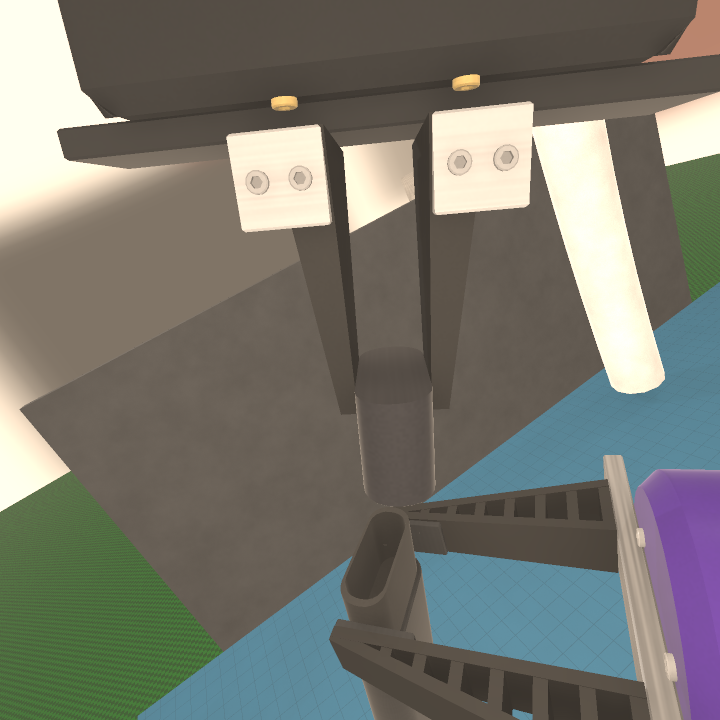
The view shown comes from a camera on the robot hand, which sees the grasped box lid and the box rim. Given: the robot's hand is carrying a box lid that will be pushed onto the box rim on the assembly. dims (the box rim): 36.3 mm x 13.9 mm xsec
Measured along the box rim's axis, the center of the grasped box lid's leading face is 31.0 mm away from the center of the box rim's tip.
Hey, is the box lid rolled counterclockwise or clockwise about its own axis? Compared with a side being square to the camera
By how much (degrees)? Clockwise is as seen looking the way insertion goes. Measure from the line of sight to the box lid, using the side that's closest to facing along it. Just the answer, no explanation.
0 degrees

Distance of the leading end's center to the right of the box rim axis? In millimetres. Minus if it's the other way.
11.3

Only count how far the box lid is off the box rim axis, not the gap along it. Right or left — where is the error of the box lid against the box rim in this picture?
Right

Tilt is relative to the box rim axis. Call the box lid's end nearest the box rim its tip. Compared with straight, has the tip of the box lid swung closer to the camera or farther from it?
closer

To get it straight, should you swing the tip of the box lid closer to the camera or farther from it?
farther

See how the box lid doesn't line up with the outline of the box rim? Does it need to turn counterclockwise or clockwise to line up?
clockwise

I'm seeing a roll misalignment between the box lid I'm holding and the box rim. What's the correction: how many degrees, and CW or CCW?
19° CW

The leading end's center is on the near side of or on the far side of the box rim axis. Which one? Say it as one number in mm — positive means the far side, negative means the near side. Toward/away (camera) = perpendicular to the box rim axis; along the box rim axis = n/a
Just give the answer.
3.5

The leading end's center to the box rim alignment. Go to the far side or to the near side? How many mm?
3.5 mm to the near side

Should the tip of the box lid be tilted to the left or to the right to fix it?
The tip should be tilted to the right.

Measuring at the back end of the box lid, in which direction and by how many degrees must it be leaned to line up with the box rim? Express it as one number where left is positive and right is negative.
+5°

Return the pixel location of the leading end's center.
x=397, y=460

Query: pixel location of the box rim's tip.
x=376, y=551

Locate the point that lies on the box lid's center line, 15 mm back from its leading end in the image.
x=394, y=413

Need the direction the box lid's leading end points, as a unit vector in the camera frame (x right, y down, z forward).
[0.09, 0.94, 0.34]

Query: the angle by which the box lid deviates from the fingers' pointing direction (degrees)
0

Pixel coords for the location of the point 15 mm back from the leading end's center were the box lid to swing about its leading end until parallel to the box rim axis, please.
x=390, y=417

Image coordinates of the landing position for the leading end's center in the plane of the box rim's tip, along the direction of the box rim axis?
x=410, y=535
